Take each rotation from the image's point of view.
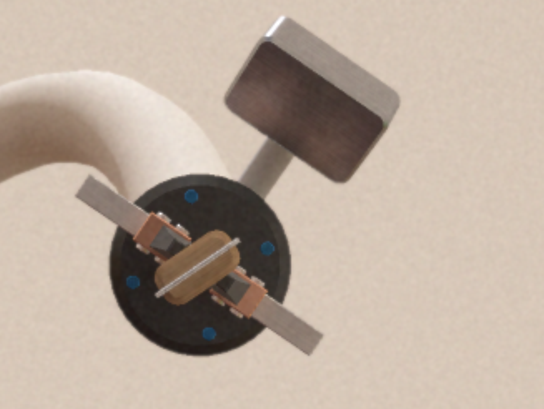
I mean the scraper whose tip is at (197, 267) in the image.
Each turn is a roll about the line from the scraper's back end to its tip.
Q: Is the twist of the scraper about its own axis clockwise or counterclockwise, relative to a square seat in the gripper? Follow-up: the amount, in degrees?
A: 21° clockwise
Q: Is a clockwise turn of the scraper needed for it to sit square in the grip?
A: no
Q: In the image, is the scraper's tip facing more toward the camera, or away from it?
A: toward
